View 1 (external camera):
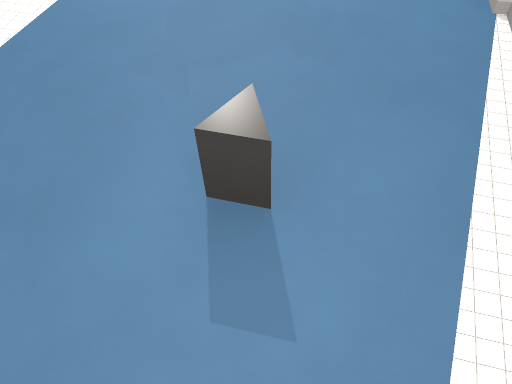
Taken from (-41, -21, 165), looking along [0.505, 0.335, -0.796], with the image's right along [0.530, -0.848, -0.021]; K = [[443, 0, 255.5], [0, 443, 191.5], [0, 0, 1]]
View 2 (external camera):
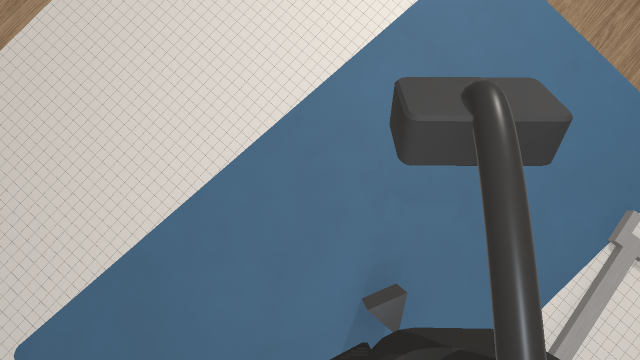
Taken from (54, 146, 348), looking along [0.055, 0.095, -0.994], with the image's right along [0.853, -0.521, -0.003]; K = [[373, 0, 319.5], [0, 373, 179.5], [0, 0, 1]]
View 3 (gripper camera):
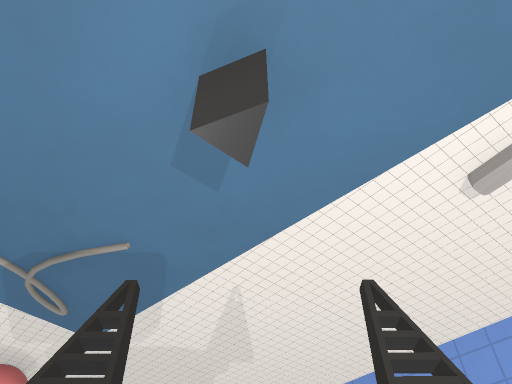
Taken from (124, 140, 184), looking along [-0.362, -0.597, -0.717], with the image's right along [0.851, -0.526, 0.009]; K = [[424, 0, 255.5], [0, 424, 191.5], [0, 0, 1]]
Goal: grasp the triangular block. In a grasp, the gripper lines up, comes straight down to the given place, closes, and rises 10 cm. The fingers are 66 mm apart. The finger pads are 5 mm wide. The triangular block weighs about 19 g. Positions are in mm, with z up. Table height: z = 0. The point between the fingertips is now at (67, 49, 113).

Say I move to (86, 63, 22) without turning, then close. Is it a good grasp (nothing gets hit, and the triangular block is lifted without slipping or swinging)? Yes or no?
No

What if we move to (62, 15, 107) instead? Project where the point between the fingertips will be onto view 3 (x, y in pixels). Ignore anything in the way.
(289, 318)

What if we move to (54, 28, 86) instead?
(251, 258)

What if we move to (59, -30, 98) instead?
(332, 346)

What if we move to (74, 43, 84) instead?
(278, 216)

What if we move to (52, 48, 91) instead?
(215, 245)

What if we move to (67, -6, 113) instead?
(328, 354)

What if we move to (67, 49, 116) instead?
(250, 292)

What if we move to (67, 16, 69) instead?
(292, 230)
